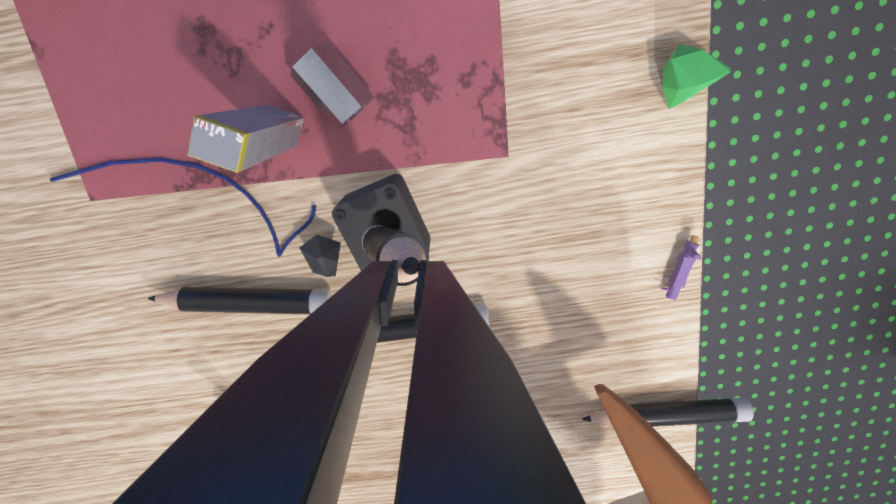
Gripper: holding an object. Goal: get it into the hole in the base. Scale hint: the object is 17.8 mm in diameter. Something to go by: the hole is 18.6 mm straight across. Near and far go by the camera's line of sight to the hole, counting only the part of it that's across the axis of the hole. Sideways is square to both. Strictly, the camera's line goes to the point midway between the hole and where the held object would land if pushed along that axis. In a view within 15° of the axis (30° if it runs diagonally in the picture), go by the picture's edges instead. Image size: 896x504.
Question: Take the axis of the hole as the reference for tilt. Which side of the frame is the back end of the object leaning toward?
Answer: Right
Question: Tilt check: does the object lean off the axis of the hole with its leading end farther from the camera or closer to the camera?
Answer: Farther
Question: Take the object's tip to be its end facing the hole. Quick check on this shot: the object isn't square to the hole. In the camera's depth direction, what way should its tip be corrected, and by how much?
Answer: Toward the camera, 20°
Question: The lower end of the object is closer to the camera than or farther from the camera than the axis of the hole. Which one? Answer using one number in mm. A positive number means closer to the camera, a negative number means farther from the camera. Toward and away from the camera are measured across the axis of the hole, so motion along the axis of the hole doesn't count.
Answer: 0.1
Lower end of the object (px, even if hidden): [378, 241]
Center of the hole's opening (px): [385, 224]
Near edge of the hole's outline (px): [391, 211]
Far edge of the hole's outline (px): [379, 237]
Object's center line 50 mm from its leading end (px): [387, 248]
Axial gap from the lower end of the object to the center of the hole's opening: 32.0 mm
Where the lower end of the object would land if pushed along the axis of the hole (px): [385, 224]
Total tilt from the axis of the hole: 20 deg
